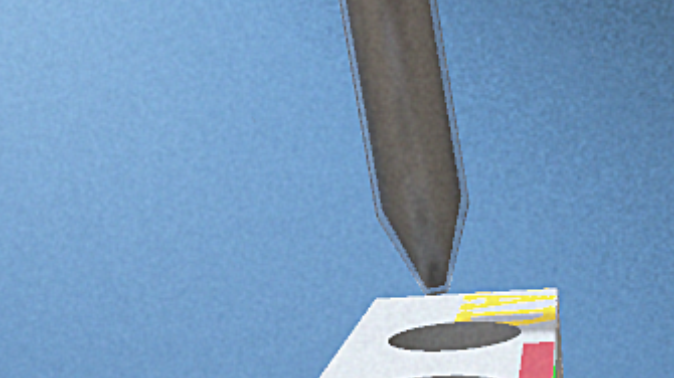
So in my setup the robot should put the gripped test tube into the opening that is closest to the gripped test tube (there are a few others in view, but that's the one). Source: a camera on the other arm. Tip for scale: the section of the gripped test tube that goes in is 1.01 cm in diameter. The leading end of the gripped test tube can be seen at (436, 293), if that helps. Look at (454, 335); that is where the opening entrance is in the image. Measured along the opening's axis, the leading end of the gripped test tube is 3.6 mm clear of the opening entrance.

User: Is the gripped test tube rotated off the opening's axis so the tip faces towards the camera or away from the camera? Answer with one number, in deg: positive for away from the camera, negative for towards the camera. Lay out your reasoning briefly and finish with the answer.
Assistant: If it were straight, the gripped test tube would be seen about 80° from end-on
It's seen about 82° from end-on
Its back end leans 82 - 80 = 2° away from the camera, so its tip points towards the camera
=> -2

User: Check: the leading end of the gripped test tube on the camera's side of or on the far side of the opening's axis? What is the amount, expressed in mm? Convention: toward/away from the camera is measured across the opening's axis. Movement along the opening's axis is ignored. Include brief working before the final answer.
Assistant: Tip at (436, 293), opening at (454, 335)
Gap along the axis ≈ 3.6 mm
Pushed straight in, it lands at (439, 326)
Its miss has a component of 10.6 px away from the camera
Scale that way ≈ 1.96 px/mm
Offset = 10.6 / 1.96 = 5.4 mm
=> 5.4 mm to the far side
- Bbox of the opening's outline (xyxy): [387, 321, 520, 351]
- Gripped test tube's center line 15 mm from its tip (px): (413, 155)
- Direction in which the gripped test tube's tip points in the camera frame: [0.15, 0.98, 0.13]
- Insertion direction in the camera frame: [0.06, 0.99, 0.16]
